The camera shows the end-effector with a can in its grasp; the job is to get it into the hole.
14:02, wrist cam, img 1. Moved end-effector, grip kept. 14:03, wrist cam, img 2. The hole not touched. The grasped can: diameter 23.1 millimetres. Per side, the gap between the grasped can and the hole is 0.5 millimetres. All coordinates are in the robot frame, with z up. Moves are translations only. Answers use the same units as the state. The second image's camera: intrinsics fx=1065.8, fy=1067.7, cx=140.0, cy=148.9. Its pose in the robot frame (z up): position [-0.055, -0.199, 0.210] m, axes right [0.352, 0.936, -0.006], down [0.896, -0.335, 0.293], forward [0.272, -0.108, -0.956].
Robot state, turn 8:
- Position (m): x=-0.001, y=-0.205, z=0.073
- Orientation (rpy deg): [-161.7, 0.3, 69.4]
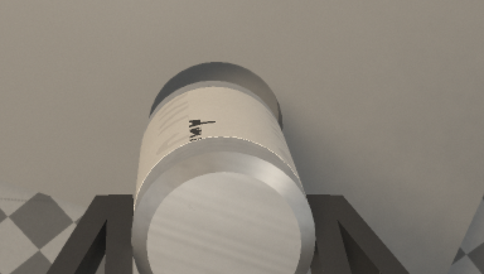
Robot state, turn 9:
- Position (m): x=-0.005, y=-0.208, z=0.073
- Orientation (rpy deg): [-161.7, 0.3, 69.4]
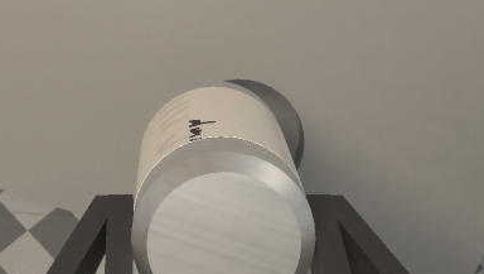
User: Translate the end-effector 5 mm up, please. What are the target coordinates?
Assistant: x=-0.005, y=-0.208, z=0.078

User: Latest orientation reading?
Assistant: [-161.7, 0.3, 69.4]

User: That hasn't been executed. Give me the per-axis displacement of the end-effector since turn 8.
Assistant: x=-0.004, y=-0.003, z=0.000
